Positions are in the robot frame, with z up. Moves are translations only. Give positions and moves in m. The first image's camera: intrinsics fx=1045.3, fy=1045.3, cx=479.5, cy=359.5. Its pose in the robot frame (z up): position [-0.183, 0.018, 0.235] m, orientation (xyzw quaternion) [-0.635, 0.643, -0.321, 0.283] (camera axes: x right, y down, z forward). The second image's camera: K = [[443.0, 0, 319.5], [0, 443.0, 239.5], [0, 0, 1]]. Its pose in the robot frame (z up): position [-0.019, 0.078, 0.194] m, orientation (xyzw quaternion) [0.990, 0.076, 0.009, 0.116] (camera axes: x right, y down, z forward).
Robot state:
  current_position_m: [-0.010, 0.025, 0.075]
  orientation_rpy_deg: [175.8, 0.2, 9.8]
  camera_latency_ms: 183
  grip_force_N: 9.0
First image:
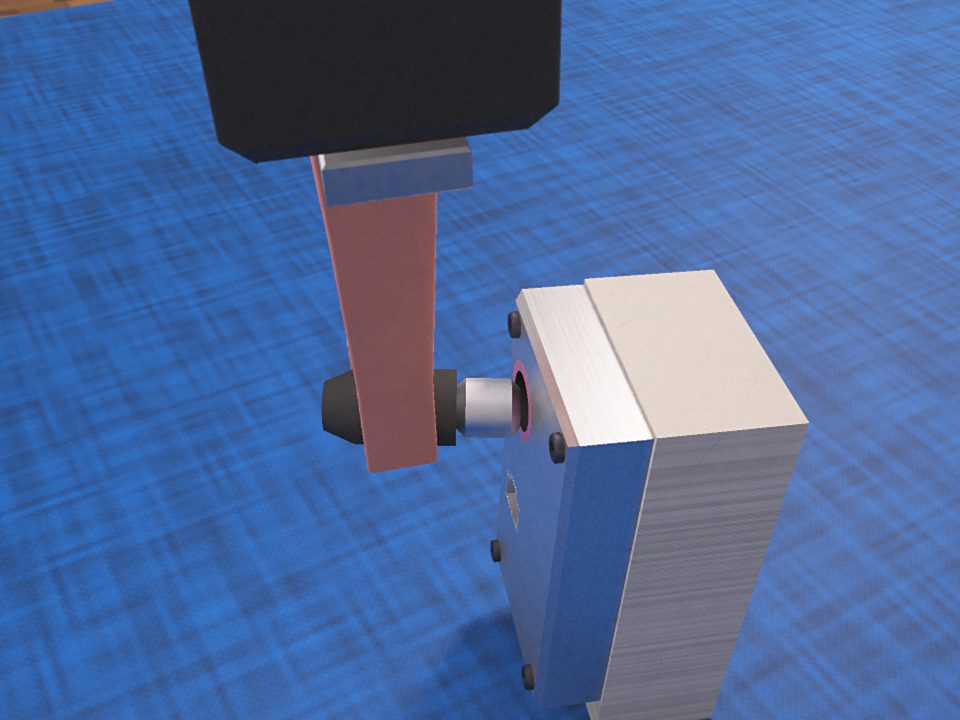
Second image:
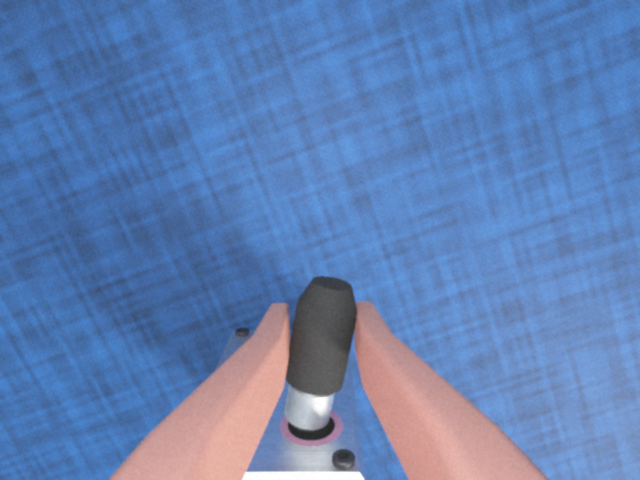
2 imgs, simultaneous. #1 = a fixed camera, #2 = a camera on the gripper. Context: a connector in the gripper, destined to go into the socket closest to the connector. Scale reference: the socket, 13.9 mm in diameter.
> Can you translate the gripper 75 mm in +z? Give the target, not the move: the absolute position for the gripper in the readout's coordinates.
[-0.010, 0.025, 0.150]
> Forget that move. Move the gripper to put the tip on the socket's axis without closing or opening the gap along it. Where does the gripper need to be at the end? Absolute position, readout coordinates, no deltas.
[-0.008, 0.025, 0.076]
